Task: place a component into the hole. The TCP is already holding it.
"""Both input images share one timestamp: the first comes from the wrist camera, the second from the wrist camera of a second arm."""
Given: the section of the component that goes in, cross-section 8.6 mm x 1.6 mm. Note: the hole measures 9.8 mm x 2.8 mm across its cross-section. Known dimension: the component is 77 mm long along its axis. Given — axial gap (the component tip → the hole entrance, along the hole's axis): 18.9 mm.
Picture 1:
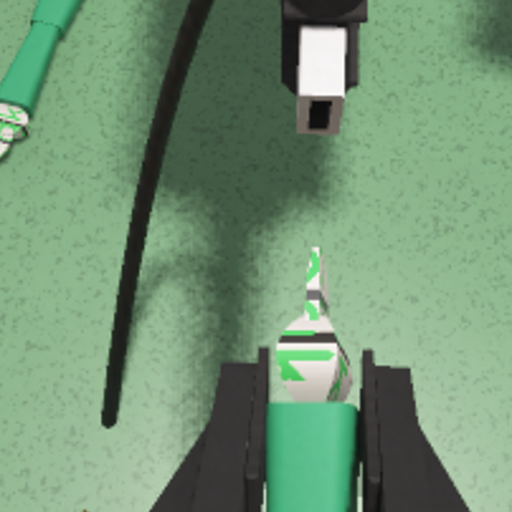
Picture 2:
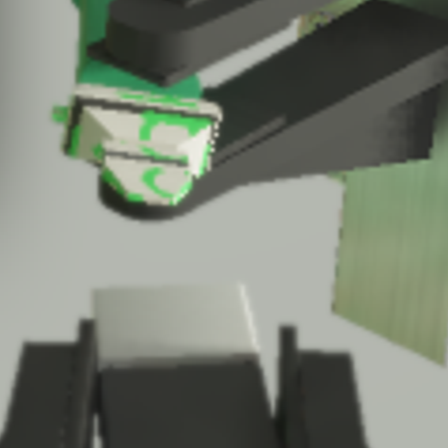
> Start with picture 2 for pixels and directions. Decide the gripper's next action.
Turn the component 10° clockwise, as seen from its tail end. Then slide it straight in.
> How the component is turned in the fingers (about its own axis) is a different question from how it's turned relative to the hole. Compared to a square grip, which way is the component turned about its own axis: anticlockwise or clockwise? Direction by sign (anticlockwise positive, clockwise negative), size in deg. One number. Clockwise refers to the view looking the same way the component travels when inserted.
8
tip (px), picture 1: (318, 252)
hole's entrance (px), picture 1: (319, 115)
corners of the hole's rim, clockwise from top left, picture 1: (310, 100), (332, 100), (328, 130), (307, 129)
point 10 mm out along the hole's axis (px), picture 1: (317, 186)
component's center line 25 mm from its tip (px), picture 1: (313, 459)
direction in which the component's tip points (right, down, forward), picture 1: [0.03, -0.91, 0.42]
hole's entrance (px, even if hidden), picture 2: (167, 315)
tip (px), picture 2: (150, 198)
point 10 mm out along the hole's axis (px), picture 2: (157, 252)
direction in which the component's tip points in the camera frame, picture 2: [0.09, 0.32, -0.94]
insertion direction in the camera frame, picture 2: [0.09, 0.33, -0.94]
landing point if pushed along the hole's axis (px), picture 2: (168, 311)
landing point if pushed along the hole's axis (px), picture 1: (322, 115)
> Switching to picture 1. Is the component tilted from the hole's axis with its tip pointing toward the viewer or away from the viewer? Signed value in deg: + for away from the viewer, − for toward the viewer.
0
